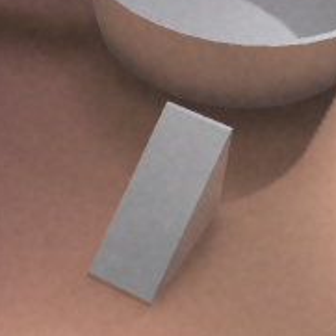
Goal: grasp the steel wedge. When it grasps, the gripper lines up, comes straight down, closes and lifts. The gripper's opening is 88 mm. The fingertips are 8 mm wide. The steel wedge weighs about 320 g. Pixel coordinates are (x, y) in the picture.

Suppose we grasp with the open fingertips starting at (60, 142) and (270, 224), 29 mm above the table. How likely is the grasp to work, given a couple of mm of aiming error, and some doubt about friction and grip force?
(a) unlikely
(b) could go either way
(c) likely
b
